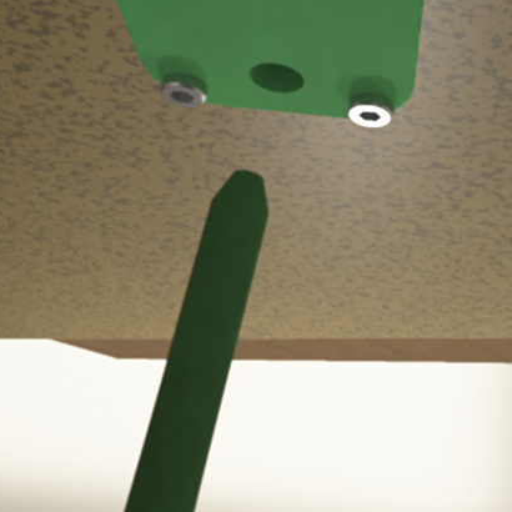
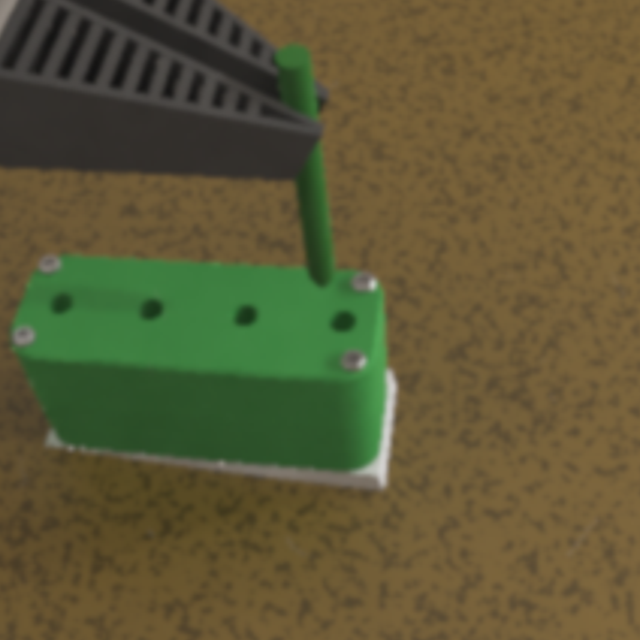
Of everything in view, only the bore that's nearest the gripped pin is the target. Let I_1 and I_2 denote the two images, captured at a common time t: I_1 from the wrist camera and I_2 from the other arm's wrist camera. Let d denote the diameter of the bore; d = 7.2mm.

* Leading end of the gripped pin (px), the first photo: (248, 176)
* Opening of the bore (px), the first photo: (276, 78)
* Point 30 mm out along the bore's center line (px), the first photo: (235, 298)
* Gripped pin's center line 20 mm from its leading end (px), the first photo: (205, 339)
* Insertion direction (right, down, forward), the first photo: [0.09, -0.89, 0.44]
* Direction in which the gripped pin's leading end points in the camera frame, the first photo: [0.16, -0.88, 0.44]
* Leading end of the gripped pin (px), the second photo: (323, 281)
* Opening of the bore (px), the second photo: (342, 321)
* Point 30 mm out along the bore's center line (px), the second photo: (335, 243)
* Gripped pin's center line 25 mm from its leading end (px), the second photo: (314, 217)
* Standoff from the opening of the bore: 16 mm
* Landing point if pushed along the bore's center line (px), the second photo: (327, 321)
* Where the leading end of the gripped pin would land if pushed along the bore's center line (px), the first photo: (270, 62)
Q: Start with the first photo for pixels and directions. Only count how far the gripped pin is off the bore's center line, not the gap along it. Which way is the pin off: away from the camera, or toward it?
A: toward
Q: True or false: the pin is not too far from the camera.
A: True
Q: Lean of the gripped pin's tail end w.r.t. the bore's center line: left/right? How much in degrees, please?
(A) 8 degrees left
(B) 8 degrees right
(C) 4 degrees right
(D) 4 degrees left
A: D
